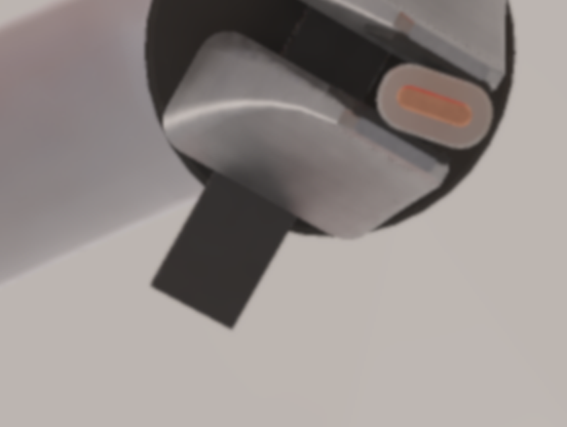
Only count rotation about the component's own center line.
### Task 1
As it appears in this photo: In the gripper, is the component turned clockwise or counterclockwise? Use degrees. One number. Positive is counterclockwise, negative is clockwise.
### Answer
+11

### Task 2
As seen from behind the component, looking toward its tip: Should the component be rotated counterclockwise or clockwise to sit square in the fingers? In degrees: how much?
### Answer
11° counterclockwise
